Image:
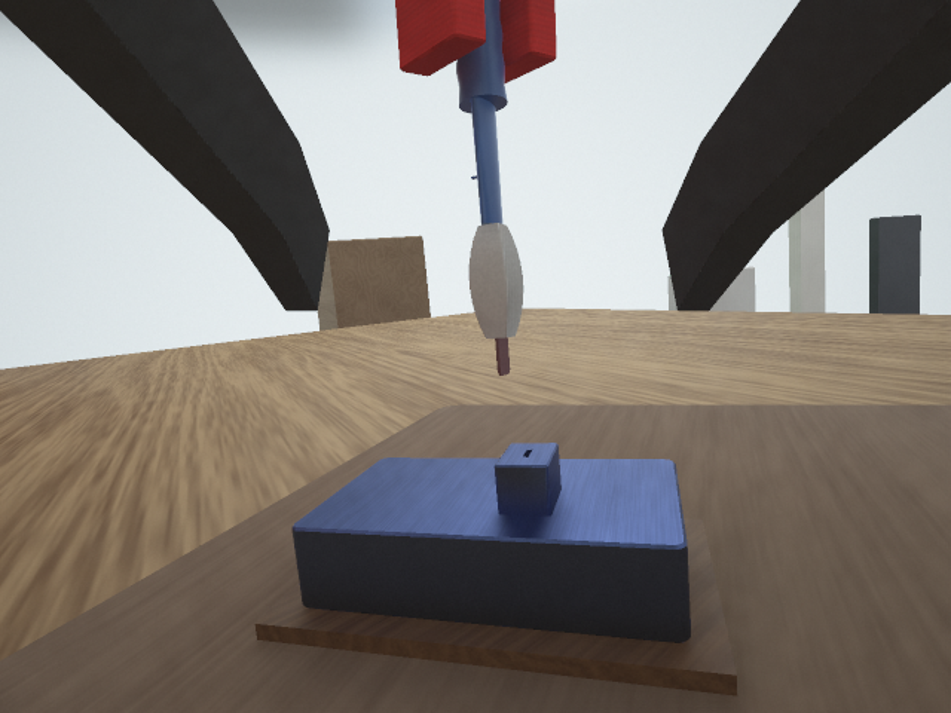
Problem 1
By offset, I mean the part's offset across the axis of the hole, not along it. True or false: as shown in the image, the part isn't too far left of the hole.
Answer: False

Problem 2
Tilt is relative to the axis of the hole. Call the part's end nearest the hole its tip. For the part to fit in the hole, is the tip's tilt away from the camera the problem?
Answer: No
